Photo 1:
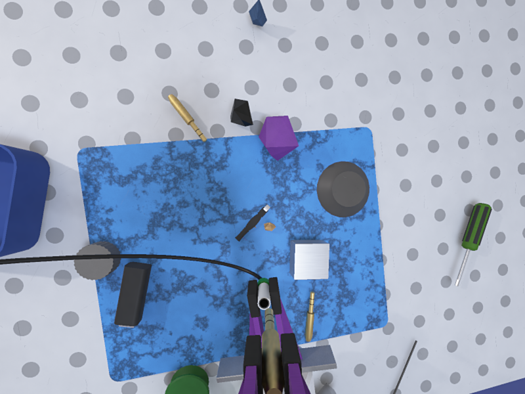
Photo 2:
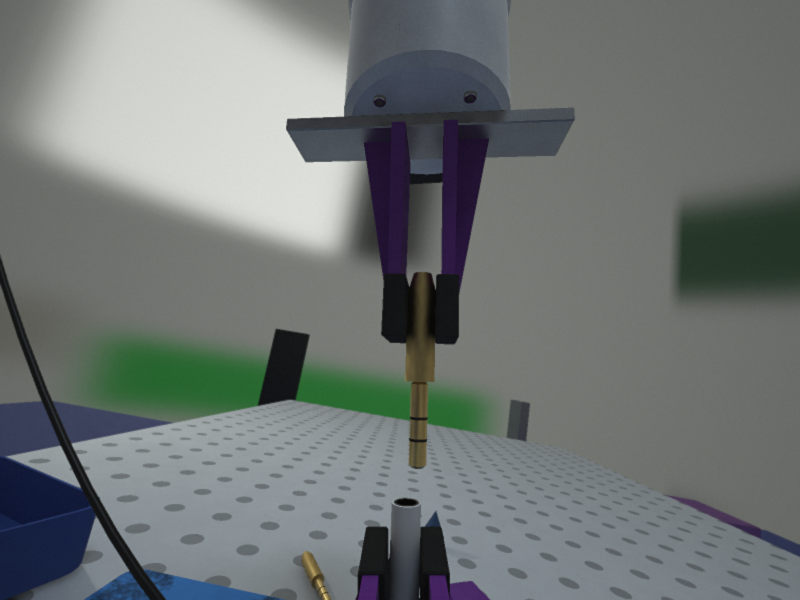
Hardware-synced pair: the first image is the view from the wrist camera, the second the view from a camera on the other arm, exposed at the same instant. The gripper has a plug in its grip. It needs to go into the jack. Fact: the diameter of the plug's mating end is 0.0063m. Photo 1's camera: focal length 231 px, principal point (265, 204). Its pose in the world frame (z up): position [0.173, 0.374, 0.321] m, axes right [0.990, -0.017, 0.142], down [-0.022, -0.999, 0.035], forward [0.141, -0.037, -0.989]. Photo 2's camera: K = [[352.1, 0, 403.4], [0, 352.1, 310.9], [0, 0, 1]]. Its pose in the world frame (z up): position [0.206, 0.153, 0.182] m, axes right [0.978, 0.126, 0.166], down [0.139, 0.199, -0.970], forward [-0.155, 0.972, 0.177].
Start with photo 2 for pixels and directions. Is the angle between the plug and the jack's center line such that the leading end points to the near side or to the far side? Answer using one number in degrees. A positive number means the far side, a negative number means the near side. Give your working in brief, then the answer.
If it were straight, the plug would be seen about 78° from end-on
It's seen about 75° from end-on
Its back end leans 78 - 75 = 3° to the near side, so its leading end points to the far side
=> 3
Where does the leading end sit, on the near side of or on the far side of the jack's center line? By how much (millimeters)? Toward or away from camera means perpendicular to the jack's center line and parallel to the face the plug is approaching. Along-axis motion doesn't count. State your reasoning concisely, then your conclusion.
Photo 2: leading end at (417, 467), jack at (406, 502)
Photo 1: leading end at (268, 311), jack at (264, 303)
Let g be the gap along the axis, d the offset away from photo 2's camera, and s the offset to the right in photo 2
s ≈ 3.5 mm
In photo 2 it looks 11.1 mm out along the axis: 0.96 g + 0.29 d = 11.1
In photo 1 it looks 5.5 mm out along the axis: 0.43 g - 0.9 d - 0.1 s = 5.5
Solving: g = 11.8 mm, d = -0.9 mm
=> Near side, 0.9 mm
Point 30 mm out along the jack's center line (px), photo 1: (264, 324)
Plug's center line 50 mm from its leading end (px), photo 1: (271, 360)
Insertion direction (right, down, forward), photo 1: [-0.01, -0.04, 1.00]
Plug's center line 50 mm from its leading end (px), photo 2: (421, 327)
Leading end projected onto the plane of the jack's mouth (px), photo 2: (416, 503)
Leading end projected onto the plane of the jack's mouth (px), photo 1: (268, 304)
